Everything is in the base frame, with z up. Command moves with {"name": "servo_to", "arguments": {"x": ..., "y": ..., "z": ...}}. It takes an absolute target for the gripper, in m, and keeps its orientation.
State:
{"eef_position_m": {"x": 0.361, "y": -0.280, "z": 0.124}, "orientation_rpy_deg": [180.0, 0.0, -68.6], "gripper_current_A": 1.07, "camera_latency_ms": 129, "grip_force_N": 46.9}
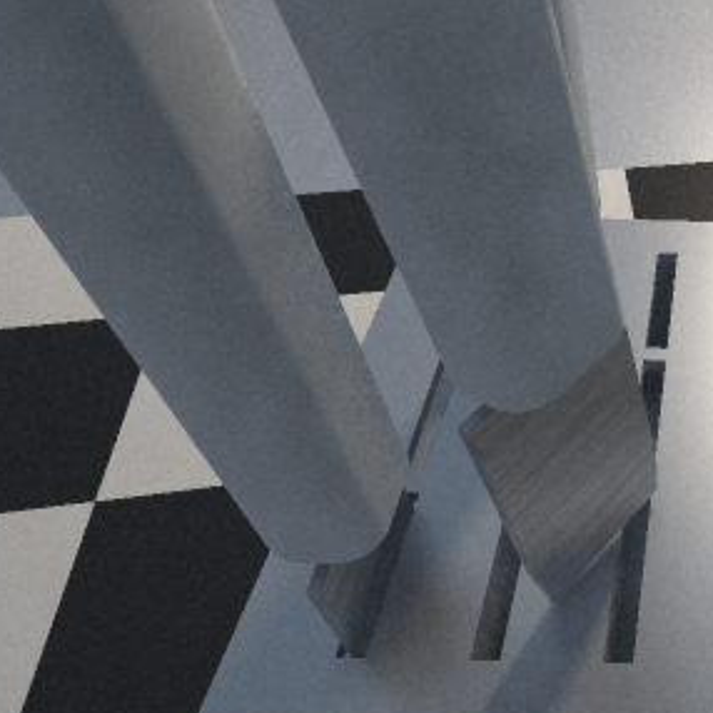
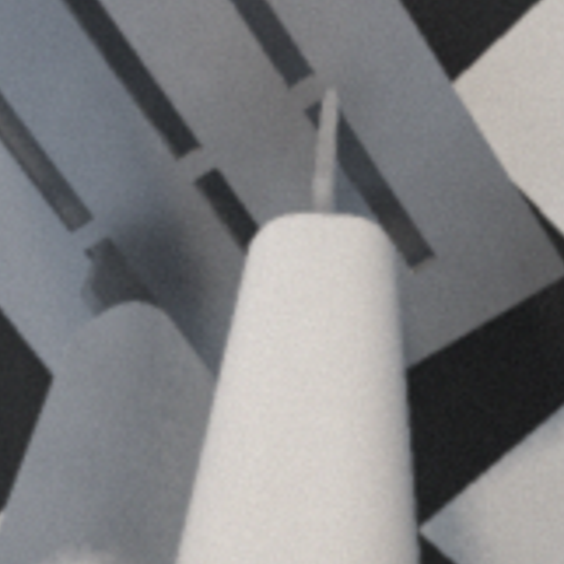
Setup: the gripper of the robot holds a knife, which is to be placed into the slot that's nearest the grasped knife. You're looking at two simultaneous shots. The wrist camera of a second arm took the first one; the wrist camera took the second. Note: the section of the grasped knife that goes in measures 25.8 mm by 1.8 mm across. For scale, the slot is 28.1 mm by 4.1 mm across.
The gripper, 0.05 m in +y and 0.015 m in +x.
{"name": "servo_to", "arguments": {"x": 0.376, "y": -0.230, "z": 0.124}}
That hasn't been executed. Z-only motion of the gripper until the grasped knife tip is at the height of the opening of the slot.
{"name": "servo_to", "arguments": {"x": 0.361, "y": -0.280, "z": 0.123}}
